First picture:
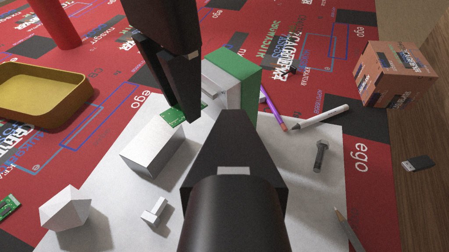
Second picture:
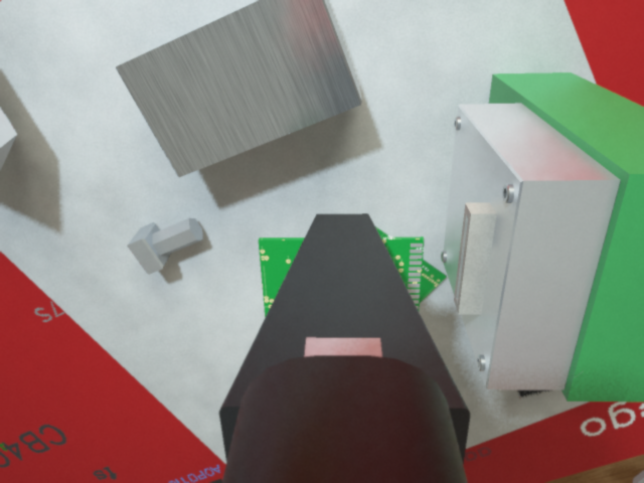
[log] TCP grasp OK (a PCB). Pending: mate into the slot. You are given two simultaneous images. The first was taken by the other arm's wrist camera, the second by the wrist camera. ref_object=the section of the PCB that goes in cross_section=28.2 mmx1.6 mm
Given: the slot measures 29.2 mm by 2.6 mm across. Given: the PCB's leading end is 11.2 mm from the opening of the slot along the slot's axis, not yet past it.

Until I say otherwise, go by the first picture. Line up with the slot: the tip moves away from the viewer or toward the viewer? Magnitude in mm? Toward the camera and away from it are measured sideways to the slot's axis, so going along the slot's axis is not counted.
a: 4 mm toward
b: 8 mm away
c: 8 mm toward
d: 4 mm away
d
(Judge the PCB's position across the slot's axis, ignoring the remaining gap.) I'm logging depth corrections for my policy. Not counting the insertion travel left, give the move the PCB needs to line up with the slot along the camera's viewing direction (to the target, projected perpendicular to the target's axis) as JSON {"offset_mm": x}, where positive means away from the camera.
{"offset_mm": 4}
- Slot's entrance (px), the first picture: [203, 91]
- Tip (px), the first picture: [200, 99]
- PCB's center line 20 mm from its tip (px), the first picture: [187, 108]
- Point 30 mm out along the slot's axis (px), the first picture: [184, 103]
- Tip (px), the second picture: [421, 278]
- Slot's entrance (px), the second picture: [461, 260]
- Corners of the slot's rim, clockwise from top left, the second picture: [466, 214], [468, 218], [457, 303], [455, 298]
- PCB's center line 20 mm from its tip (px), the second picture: [356, 279]
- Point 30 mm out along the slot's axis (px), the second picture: [360, 260]
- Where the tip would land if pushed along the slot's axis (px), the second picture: [457, 278]
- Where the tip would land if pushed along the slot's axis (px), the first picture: [207, 95]
